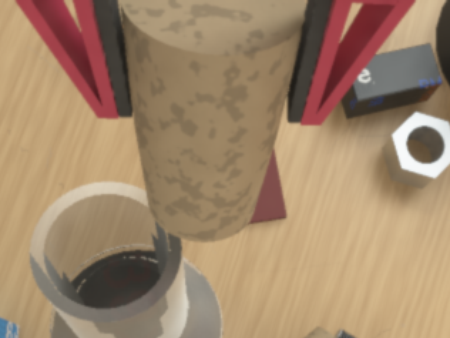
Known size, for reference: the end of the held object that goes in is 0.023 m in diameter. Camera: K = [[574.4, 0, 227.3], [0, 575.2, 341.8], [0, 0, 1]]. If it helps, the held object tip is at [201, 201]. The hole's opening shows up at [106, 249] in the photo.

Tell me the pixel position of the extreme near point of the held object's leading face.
[213, 241]

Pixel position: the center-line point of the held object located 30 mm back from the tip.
[211, 46]

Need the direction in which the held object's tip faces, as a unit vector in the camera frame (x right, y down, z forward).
[-0.08, 0.51, 0.86]

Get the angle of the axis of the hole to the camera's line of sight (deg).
25°

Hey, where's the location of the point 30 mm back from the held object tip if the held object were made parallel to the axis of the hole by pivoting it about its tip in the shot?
[200, 92]

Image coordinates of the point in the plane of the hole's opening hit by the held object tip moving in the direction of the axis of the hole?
[201, 214]

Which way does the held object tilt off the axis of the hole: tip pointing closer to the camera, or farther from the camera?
closer

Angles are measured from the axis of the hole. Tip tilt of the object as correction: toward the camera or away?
As correction, the tip should be tilted 16° away from the camera.

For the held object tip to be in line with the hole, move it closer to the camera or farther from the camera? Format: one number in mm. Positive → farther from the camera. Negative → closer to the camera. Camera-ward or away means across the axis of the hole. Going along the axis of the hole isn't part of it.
-3.9

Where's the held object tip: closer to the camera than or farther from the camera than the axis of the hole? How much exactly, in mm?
farther, 3.9 mm

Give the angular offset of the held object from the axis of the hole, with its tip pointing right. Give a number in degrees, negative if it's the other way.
-6

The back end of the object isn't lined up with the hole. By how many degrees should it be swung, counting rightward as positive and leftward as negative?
-6°
